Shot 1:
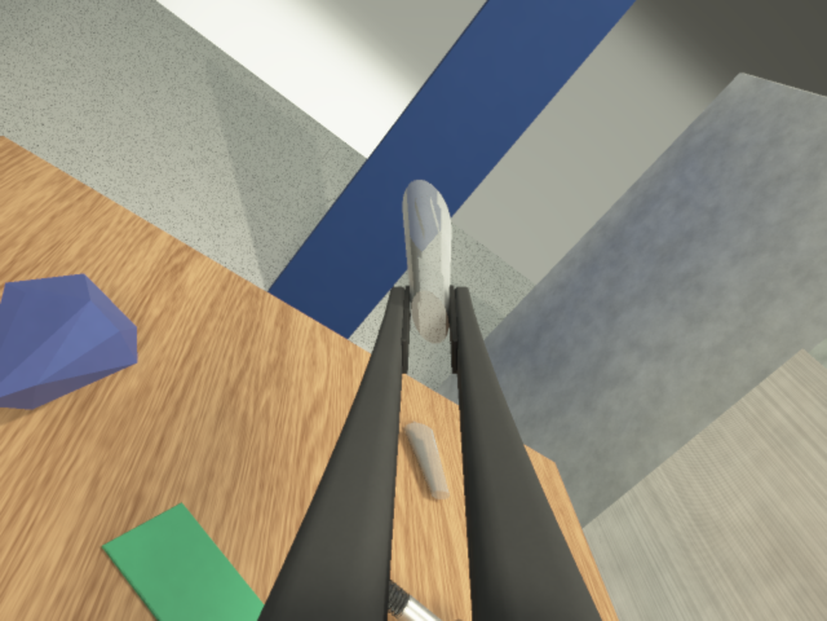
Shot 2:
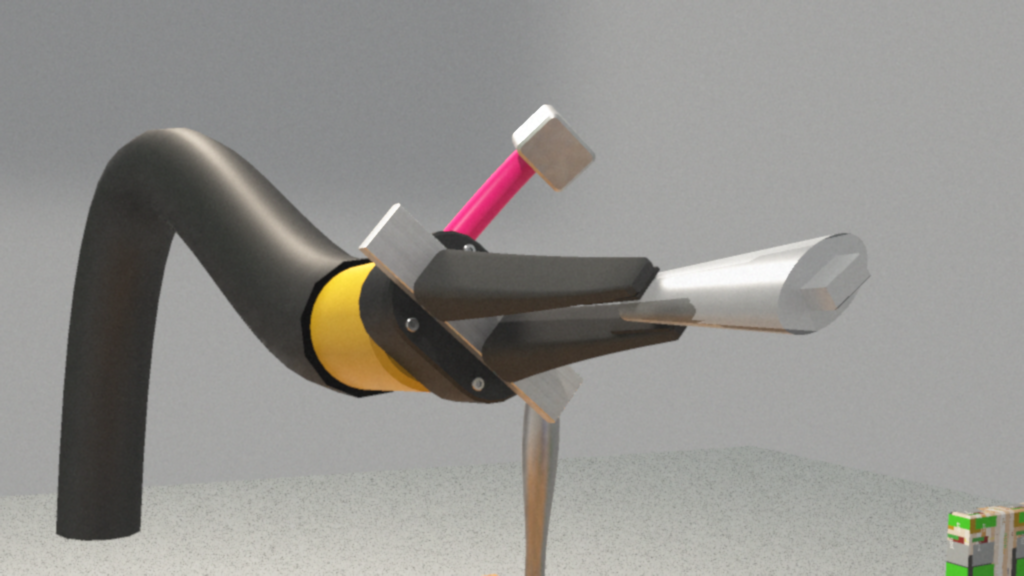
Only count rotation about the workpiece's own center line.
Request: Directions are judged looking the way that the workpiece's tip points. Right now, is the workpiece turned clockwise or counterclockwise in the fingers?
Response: Counterclockwise
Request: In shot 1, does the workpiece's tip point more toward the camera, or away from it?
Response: Away
